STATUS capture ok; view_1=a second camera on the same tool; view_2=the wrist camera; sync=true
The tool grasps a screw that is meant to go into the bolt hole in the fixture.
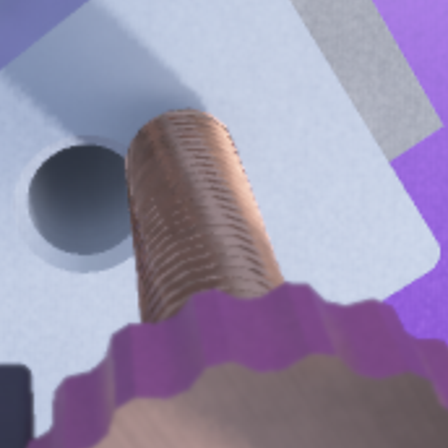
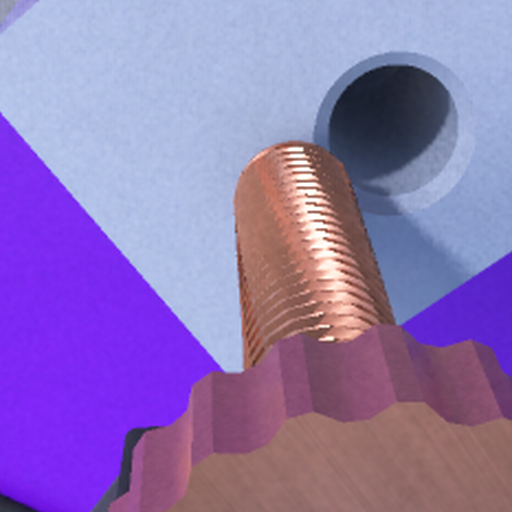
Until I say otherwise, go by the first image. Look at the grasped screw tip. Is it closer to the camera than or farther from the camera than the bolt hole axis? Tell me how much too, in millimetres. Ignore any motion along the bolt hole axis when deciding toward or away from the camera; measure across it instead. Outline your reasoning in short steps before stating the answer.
The first image: leading end at (180, 163), bolt hole at (85, 206)
The second image: leading end at (293, 198), bolt hole at (394, 136)
Let g be the gap along the axis, d the offset away from the first image's camera, and s the offset to the right in the first image
s ≈ 14.2 mm
In the first image it looks -4.7 mm out along the axis: 0.37 g + 0.92 d - 0.11 s = -4.7
In the second image it looks 2.2 mm out along the axis: 0.31 g - 0.93 d - 0.19 s = 2.2
Solving: g = 2.5 mm, d = -4.4 mm
=> 4.4 mm closer
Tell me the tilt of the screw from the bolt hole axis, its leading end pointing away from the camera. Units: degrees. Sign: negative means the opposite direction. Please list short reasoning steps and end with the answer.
Leading end at (180, 163)
50 mm back along its center line: (218, 331)
If it were straight, that would be at (230, 333)
The difference has a component of 3.9 px closer to the camera
At about 8.54 px/mm, that's 3.9 / 8.54 = 0.5 mm
Its tail end leans asin(0.5 / 50) = 1° that way, so its leading end points farther from the camera
=> 1
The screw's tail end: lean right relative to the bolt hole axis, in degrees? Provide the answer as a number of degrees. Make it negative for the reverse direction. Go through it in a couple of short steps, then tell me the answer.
Leading end at (180, 163)
50 mm back along its center line: (218, 331)
If it were straight, that would be at (230, 333)
The difference has a component of 11.1 px left
At about 9.85 px/mm, that's 11.1 / 9.85 = 1.1 mm
Its tail end leans asin(1.1 / 50) = 1° that way, so its leading end points right
=> -1
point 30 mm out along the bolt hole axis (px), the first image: (93, 299)
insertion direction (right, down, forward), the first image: [-0.02, -0.56, 0.83]
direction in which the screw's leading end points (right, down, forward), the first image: [0.01, -0.56, 0.83]
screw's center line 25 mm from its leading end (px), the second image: (307, 275)
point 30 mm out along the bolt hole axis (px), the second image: (425, 219)
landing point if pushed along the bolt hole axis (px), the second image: (292, 192)
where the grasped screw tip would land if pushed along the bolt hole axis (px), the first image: (179, 157)
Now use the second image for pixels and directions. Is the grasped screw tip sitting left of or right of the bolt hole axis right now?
left
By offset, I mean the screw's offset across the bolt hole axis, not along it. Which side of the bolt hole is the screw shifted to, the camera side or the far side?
The far side, 3.6 mm.
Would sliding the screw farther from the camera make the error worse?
Yes
